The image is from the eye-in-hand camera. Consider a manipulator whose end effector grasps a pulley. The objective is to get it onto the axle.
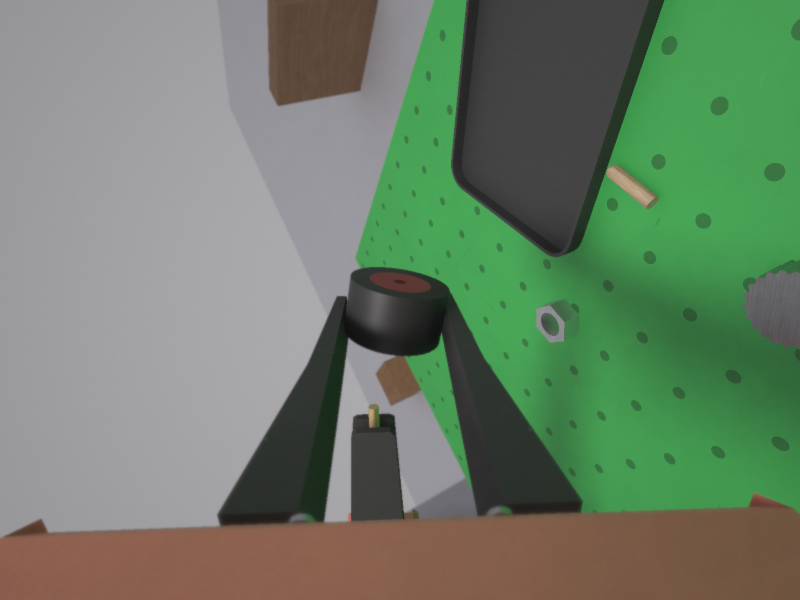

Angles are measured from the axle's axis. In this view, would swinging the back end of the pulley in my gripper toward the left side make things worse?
No

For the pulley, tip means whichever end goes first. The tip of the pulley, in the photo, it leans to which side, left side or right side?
left

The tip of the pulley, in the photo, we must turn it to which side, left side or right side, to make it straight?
right

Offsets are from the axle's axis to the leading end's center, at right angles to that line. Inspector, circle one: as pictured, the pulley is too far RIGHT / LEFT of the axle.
Right

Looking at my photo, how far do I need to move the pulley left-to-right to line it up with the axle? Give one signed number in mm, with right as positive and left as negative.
-7.8 mm

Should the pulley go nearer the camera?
Yes

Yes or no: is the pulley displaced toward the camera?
No
